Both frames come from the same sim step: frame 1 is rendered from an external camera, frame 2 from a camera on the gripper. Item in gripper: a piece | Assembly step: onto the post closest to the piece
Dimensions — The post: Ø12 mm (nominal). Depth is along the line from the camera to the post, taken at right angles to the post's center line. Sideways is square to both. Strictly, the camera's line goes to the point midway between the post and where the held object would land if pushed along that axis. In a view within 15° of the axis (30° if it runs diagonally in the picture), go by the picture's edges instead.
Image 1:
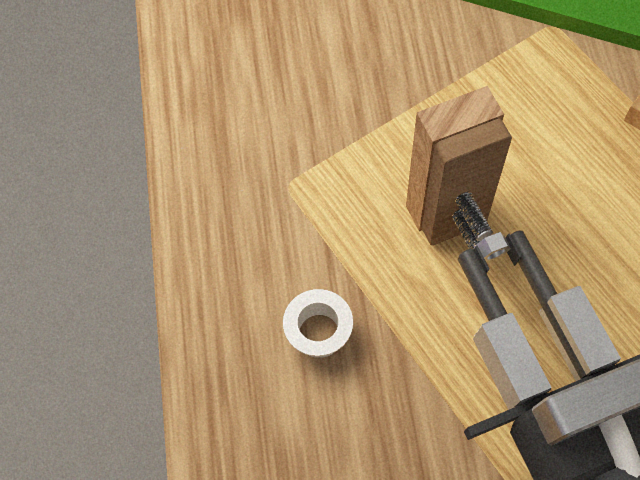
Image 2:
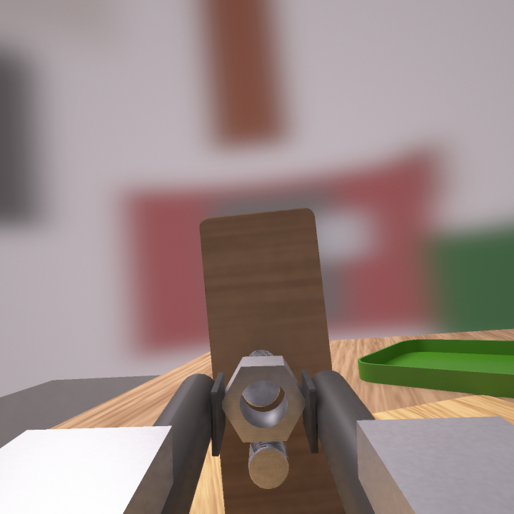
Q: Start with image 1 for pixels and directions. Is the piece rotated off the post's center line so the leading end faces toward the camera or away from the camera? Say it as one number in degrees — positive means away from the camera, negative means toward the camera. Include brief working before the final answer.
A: If it were straight, the piece would be seen about 71° from end-on
It's seen about 75° from end-on
Its back end leans 75 - 71 = 4° away from the camera, so its leading end points toward the camera
Answer: -4
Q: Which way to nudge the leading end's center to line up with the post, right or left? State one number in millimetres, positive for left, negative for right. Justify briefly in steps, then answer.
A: Leading end at (488, 240), post at (485, 236)
Gap along the axis ≈ 3.7 mm
Pushed straight on, it lands at (486, 235)
Its miss has a component of 1.2 px right
Scale that way ≈ 1.59 px/mm
Offset = 1.2 / 1.59 = 0.8 mm
Answer: 0.8
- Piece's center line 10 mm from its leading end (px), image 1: (495, 254)
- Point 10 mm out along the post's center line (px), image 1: (492, 249)
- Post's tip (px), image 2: (260, 386)
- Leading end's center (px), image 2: (263, 390)
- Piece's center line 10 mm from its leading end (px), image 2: (263, 403)
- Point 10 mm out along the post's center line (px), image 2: (260, 396)
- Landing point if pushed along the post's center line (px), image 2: (263, 386)
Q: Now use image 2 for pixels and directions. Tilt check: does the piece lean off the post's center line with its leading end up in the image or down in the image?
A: Up
